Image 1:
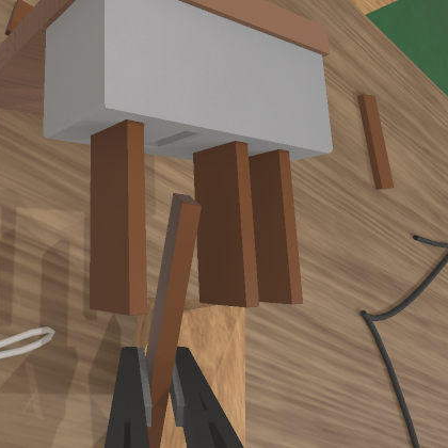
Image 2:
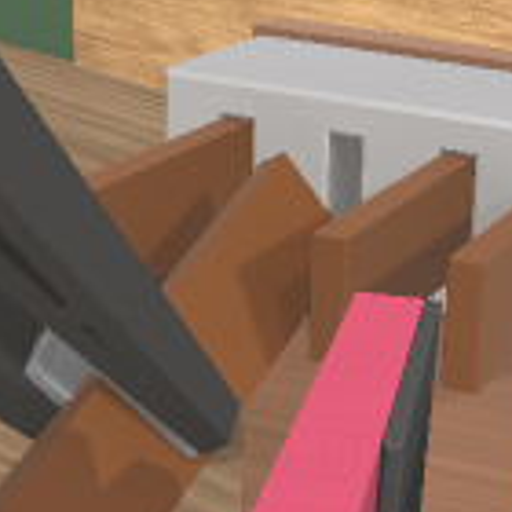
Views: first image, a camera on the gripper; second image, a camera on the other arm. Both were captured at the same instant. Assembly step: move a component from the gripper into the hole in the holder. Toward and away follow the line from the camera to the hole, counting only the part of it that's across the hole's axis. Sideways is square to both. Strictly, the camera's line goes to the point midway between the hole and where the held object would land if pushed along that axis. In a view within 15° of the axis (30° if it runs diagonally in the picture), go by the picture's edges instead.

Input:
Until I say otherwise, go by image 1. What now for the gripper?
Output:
Swing the component's tail end 12° to the right and 15° nearer to the camera, pivoting on its tip. Twist it 32° clockwise, as seen from its tail end. Move the component 3.5 mm to the left and 0.7 mm further from the camera. Then push it straight in.
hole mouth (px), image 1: (171, 140)
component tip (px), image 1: (186, 198)
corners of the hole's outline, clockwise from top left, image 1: (143, 146), (185, 131), (201, 134), (158, 148)
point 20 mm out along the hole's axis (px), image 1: (173, 213)
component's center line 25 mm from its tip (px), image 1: (170, 290)
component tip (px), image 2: (308, 203)
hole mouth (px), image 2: (341, 192)
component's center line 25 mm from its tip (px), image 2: (230, 308)
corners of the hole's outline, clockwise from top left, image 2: (327, 133), (360, 138), (355, 251), (323, 245)
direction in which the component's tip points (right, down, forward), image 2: [0.32, -0.58, 0.75]
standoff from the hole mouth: 16.2 mm
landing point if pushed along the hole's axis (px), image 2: (355, 177)
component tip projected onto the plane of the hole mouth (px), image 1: (184, 139)
